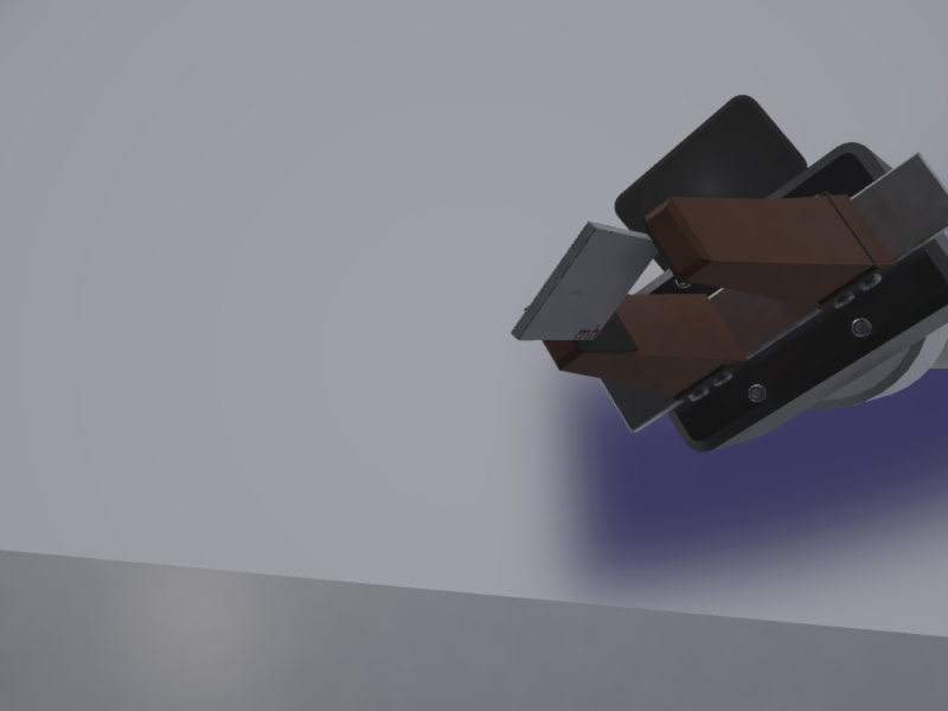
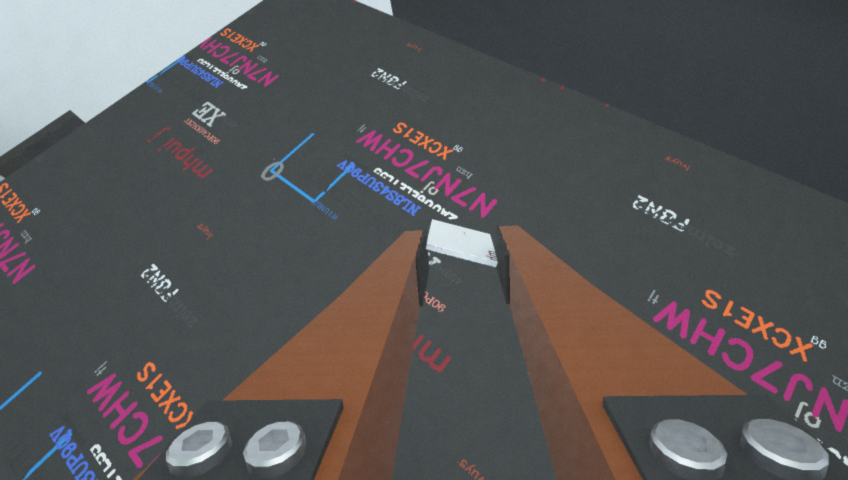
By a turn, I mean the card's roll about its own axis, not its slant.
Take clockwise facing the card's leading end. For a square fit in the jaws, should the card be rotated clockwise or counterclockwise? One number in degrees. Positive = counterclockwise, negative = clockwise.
-18.0
